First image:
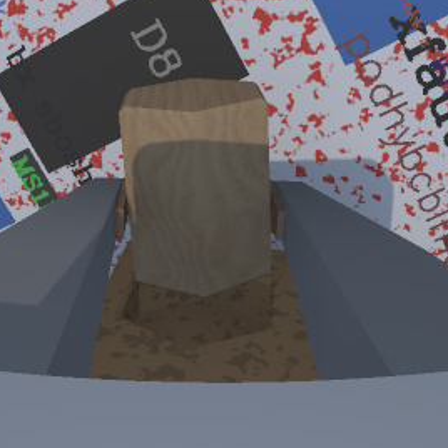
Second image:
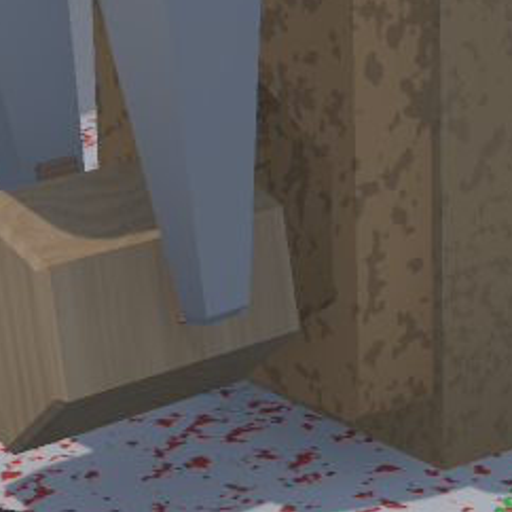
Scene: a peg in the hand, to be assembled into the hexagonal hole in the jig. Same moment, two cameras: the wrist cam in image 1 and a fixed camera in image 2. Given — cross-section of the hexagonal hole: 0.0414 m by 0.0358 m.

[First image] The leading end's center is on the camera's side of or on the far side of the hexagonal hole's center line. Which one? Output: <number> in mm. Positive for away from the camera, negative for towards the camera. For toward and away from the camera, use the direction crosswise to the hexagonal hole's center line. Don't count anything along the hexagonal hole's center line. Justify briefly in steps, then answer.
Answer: The first image: leading end at (202, 262), hexagonal hole at (198, 298)
The second image: leading end at (229, 261), hexagonal hole at (260, 210)
Let g be the gap along the axis, d the offset away from the first image's camera, and s the offset to the right in the first image
s ≈ 0.7 mm
In the first image it looks 9.3 mm out along the axis: 0.84 g + 0.55 d = 9.3
In the second image it looks 7.0 mm across the axis (down is positive): 0.98 d - 0.19 s = 7.0
Solving: g = 6.3 mm, d = 7.3 mm
Answer: 7.3

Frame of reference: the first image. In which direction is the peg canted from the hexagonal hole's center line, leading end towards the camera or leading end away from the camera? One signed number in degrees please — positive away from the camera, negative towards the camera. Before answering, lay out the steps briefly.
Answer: If it were straight, the peg would be seen about 60° from end-on
It's seen about 62° from end-on
Its tail end leans 62 - 60 = 2° away from the camera, so its leading end points towards the camera
Answer: -2

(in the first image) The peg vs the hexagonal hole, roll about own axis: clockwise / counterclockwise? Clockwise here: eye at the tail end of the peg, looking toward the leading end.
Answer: counterclockwise

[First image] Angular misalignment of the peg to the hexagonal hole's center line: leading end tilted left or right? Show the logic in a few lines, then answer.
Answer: Leading end at (202, 262)
30 mm back along its center line: (196, 153)
If it were straight, that would be at (205, 154)
The difference has a component of 9.5 px left
At about 4.14 px/mm, that's 9.5 / 4.14 = 2.3 mm
Its tail end leans asin(2.3 / 30) = 4° that way, so its leading end points right
Answer: right
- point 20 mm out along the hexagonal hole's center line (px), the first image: (200, 228)
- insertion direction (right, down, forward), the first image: [-0.01, 0.97, 0.26]
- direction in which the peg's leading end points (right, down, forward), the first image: [0.06, 0.97, 0.23]
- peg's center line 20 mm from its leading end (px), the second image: (128, 289)
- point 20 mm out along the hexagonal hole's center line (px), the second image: (155, 231)
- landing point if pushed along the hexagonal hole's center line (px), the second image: (262, 254)
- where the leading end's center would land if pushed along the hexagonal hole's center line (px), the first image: (201, 283)

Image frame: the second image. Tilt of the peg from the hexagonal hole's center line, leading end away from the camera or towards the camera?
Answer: away

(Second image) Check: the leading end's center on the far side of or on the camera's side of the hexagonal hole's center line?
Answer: far side

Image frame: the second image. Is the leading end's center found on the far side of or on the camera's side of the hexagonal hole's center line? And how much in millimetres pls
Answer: 2.1 mm to the far side
